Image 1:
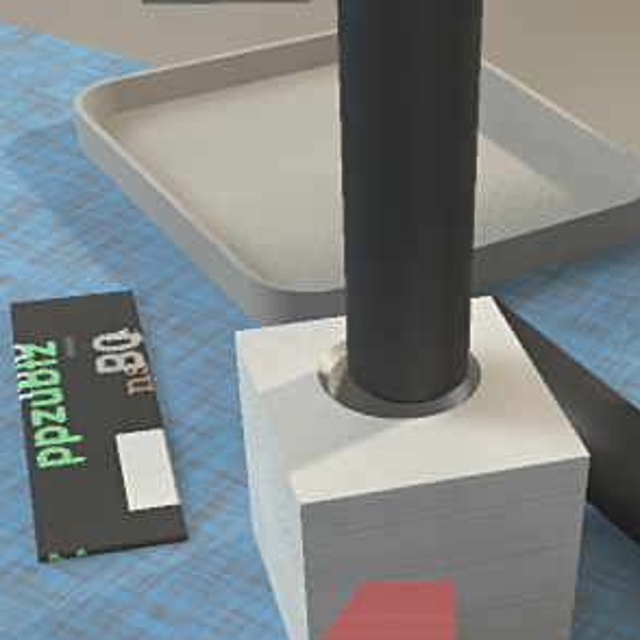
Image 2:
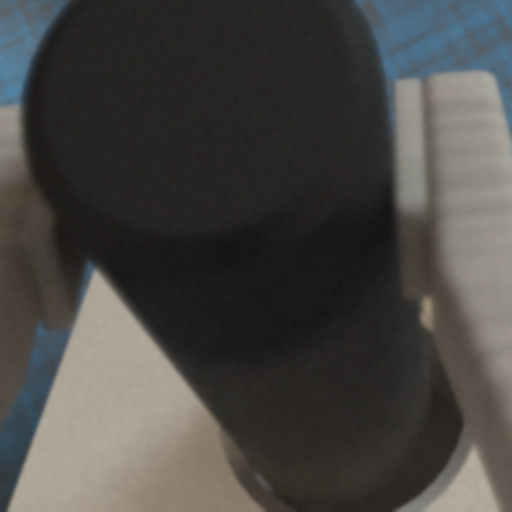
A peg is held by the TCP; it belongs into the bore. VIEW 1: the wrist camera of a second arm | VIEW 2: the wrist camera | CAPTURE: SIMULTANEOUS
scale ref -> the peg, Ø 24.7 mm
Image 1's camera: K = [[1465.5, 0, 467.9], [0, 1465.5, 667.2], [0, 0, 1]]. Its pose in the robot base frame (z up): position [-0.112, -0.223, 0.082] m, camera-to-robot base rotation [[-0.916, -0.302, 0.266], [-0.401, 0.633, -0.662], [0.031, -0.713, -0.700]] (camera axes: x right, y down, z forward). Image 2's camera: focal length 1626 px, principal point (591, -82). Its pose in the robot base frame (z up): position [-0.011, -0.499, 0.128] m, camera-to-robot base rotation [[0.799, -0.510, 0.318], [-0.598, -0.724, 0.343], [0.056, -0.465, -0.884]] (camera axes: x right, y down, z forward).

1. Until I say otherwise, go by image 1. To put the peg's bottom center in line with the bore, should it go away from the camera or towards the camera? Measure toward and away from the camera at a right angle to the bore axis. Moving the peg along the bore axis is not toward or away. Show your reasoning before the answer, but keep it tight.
Image 1: bottom at (408, 375), bore at (399, 372)
Image 2: bottom at (334, 404), bore at (350, 397)
Let g be the gap along the axis, d the offset away from image 1's camera, and s the offset to the right in image 1
s ≈ 1.7 mm
In image 1 it looks -0.6 mm out along the axis: 0.84 g + 0.55 d = -0.6
In image 2 it looks 0.1 mm out along the axis: 0.21 g - 0.77 d - 0.61 s = 0.1
Solving: g = 0.2 mm, d = -1.4 mm
Answer: Away
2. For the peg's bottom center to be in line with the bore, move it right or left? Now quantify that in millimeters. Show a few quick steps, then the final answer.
Bottom at (408, 375), bore at (399, 372)
Gap along the axis ≈ 0.2 mm
Pushed straight in, it lands at (408, 375)
Its miss has a component of 8.2 px right
Scale that way ≈ 4.9 px/mm
Offset = 8.2 / 4.9 = 1.7 mm
Answer: 1.7 mm left
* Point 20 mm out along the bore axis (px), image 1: (399, 284)
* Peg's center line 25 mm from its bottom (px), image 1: (408, 264)
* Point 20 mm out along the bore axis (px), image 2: (338, 362)
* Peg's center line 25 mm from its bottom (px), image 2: (316, 360)
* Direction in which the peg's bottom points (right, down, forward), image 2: [-0.06, 0.46, 0.89]
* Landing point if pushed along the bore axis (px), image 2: (334, 404)
